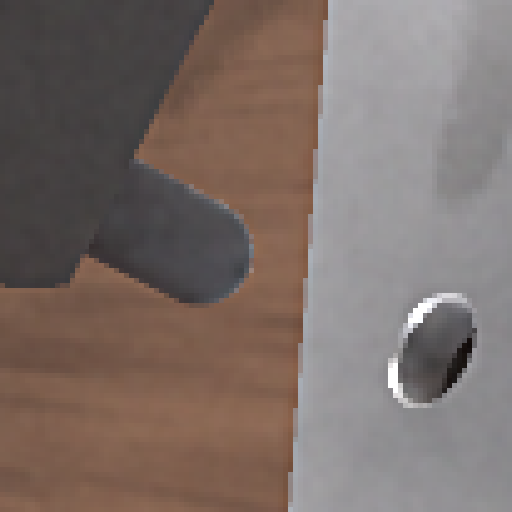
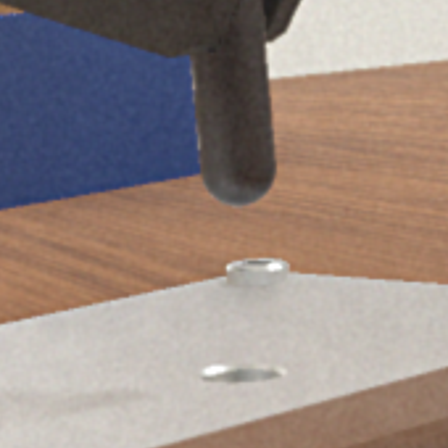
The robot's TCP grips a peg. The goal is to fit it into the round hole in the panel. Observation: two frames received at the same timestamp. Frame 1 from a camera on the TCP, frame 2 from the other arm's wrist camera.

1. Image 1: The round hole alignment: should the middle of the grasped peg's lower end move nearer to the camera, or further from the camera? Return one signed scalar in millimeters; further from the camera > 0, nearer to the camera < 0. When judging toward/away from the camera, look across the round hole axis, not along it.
-0.4
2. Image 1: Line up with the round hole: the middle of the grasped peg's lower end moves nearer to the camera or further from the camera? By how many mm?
nearer, 0.4 mm
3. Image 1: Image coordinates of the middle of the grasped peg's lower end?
(239, 273)
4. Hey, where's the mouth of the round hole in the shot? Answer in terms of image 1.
(432, 350)
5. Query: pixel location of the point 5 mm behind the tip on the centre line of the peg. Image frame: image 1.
(169, 236)
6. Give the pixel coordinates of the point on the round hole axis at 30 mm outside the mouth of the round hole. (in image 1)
(6, 146)
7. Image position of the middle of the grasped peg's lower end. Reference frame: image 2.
(241, 205)
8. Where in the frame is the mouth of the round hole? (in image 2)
(241, 373)
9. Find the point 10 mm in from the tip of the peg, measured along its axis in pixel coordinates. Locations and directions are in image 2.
(230, 80)
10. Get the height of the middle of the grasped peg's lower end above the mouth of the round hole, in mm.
13.7 mm
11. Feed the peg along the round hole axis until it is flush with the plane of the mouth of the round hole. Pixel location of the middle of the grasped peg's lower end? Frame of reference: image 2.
(251, 373)
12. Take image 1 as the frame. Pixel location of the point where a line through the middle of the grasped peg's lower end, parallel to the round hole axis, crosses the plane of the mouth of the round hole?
(422, 360)
